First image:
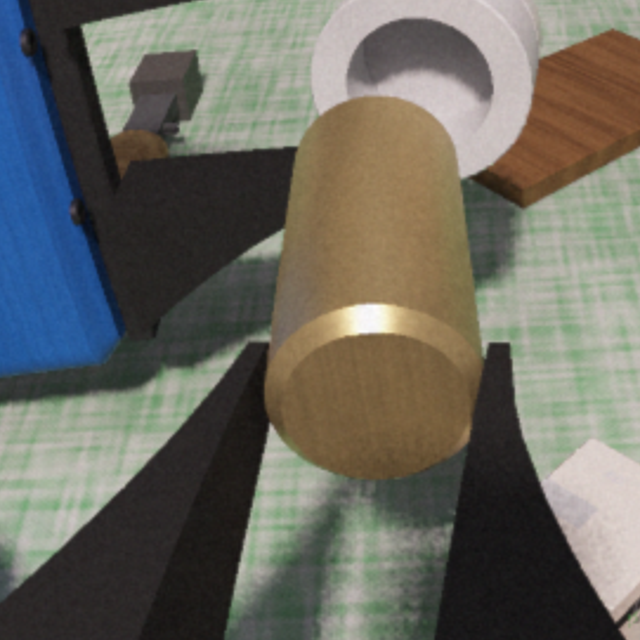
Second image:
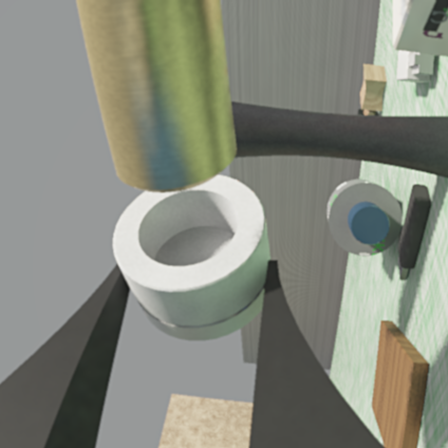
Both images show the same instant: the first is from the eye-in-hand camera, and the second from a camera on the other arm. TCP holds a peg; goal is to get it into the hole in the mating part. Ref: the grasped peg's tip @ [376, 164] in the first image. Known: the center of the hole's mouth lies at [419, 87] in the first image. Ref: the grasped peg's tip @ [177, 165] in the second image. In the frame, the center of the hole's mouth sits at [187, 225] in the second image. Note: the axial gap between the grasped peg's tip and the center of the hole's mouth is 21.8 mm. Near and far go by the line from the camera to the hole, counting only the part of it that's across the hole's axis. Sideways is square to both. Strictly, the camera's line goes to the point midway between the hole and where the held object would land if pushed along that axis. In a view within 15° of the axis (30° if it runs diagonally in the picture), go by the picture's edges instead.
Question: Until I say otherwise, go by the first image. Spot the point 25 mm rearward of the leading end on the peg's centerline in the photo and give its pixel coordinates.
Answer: [375, 251]

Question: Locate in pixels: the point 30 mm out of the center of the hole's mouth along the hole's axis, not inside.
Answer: [384, 172]

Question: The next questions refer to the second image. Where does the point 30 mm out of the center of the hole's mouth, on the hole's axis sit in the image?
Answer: [157, 124]

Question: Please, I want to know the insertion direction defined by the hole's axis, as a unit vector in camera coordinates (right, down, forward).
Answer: [0.05, 0.61, 0.79]

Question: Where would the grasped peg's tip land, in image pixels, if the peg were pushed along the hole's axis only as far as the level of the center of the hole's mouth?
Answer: [197, 235]

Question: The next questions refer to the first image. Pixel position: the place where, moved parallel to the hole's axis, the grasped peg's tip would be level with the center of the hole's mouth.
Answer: [402, 103]

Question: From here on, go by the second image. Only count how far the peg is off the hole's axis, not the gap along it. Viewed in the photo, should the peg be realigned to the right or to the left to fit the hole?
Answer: Left

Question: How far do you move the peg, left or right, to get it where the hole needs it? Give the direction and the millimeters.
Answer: 2 mm left

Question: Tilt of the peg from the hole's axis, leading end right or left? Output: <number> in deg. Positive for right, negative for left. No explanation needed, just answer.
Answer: -4

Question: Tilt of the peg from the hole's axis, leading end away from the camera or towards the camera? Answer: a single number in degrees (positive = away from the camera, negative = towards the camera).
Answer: -10

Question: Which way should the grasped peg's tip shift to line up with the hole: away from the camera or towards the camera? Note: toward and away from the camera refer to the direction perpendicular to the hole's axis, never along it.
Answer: away

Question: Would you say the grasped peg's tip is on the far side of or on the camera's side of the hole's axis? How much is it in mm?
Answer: camera's side, 4 mm
